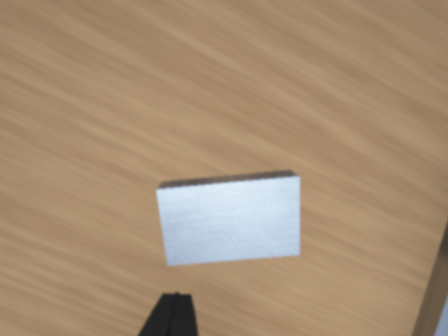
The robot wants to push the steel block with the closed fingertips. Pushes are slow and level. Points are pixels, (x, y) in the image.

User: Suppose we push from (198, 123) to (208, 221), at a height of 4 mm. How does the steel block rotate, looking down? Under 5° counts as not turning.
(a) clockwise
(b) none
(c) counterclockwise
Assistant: c

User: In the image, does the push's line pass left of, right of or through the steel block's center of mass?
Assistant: Left of it

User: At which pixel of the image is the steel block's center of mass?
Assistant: (229, 217)

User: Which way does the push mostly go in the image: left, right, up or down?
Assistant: down
